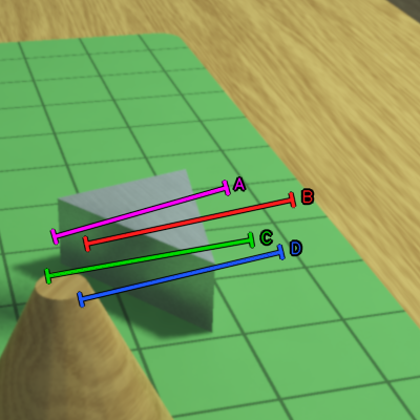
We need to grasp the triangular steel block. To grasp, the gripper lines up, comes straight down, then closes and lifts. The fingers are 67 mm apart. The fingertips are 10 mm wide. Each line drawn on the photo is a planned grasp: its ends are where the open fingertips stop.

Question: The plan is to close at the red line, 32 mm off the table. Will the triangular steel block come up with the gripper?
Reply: No.
